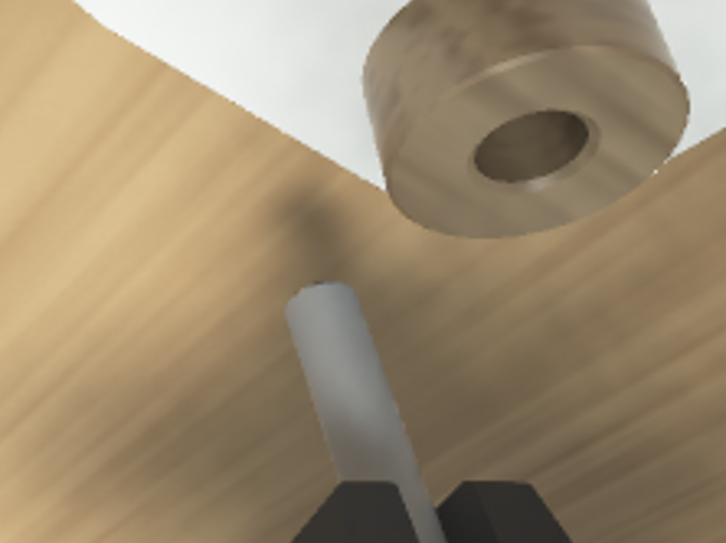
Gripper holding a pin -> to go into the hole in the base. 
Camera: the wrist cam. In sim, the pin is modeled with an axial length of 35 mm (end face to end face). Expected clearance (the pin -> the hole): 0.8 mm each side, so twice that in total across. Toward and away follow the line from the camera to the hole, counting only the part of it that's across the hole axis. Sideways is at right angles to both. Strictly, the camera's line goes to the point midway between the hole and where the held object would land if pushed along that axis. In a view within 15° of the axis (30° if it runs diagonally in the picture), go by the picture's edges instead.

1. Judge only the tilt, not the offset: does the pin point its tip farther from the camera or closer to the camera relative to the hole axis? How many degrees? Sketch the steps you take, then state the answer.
Tip at (317, 297)
10 mm back along its center line: (350, 392)
If it were straight, that would be at (336, 390)
The difference has a component of 5.4 px farther from the camera
At about 7.05 px/mm, that's 5.4 / 7.05 = 0.8 mm
Its rear end leans asin(0.8 / 10) = 5° that way, so its tip points closer to the camera
So: 5° closer
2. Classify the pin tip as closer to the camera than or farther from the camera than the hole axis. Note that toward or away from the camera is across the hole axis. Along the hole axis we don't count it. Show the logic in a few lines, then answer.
Tip at (317, 297), hole at (532, 153)
Gap along the axis ≈ 0.4 mm
Pushed straight in, it lands at (316, 293)
Its miss has a component of 79.8 px farther from the camera
Scale that way ≈ 7.99 px/mm
Offset = 79.8 / 7.99 = 10.0 mm
So: farther
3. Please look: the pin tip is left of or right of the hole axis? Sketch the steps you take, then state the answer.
Tip at (317, 297), hole at (532, 153)
Gap along the axis ≈ 0.4 mm
Pushed straight in, it lands at (316, 293)
Its miss has a component of 243.0 px left
Scale that way ≈ 14.4 px/mm
Offset = 243.0 / 14.4 = 16.9 mm
So: left
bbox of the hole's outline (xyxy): [476, 116, 590, 188]
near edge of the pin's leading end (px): (312, 284)
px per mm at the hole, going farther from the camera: 8.9
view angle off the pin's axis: 56°
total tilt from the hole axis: 7°
